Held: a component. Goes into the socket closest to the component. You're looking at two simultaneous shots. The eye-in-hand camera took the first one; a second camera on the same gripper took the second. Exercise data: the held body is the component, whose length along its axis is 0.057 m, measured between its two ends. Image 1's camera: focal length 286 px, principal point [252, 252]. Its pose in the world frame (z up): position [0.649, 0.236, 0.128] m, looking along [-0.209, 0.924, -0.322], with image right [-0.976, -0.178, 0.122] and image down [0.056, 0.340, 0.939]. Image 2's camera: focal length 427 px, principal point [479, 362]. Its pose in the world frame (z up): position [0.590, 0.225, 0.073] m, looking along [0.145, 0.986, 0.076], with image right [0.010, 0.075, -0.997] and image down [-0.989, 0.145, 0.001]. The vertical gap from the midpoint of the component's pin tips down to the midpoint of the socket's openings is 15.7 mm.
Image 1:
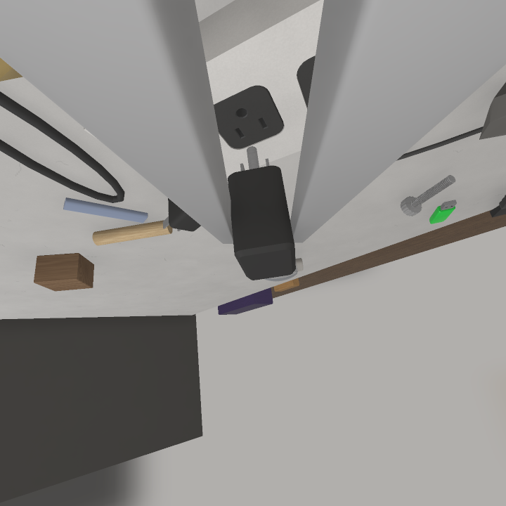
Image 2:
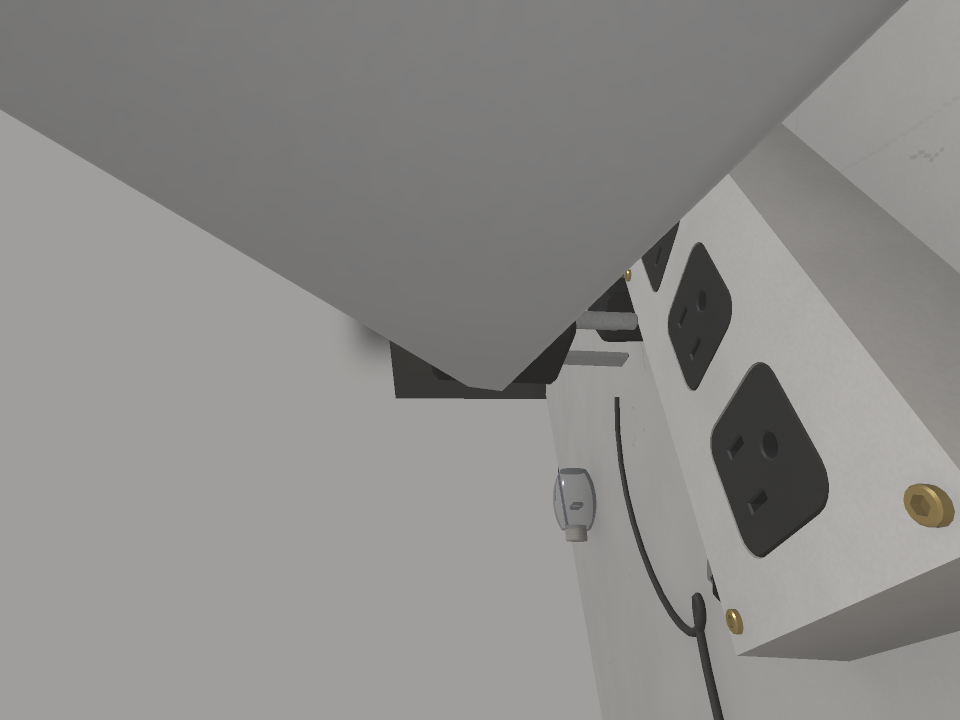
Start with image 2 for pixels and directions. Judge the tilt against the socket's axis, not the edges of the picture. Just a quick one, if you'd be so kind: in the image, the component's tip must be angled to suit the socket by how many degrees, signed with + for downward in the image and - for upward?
-3°
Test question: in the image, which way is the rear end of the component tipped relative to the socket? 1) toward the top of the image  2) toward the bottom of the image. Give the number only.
1
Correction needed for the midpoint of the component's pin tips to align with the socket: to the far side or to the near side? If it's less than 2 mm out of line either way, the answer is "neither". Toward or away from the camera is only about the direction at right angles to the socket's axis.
Near side
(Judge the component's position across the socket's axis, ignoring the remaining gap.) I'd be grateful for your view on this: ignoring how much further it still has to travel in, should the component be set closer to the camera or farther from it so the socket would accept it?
closer
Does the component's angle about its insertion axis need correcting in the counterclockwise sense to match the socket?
Yes.
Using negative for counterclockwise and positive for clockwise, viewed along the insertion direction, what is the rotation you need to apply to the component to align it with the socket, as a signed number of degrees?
-16°
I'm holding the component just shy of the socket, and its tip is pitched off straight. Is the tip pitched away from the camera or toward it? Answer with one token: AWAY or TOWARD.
AWAY
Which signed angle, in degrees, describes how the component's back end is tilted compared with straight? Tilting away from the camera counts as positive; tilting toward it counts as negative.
-4°
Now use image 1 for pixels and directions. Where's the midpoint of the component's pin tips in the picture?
[253, 157]
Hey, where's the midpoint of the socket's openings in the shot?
[247, 121]
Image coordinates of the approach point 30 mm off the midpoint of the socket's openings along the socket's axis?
[254, 174]
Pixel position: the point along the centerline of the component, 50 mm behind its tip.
[266, 250]
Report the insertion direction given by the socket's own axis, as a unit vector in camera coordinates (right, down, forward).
[-0.12, -0.94, 0.32]
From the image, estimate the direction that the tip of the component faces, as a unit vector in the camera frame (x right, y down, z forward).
[-0.11, -0.91, 0.40]
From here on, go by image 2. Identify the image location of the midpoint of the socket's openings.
[694, 318]
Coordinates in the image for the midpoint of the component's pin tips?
[628, 332]
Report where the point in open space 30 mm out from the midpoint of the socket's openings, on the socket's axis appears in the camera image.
[582, 318]
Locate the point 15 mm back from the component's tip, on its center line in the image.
[577, 330]
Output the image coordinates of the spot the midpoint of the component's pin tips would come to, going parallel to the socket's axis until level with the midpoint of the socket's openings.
[684, 331]
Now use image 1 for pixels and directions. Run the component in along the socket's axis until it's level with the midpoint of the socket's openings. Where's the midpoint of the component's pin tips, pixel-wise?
[249, 131]
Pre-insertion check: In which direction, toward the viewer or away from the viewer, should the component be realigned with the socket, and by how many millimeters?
Toward the viewer, 7 mm
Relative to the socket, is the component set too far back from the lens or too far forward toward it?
Too far back from the lens, 7 mm.
